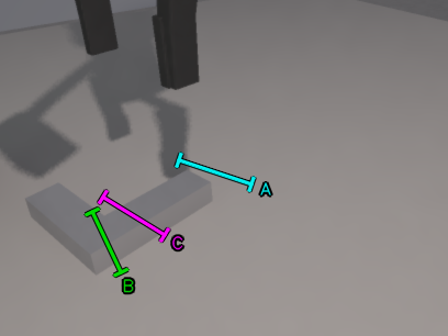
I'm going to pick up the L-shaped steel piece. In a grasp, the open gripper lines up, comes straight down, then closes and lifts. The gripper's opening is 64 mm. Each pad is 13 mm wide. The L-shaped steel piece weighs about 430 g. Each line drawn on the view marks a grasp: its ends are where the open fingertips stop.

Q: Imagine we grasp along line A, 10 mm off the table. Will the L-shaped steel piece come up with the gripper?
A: No
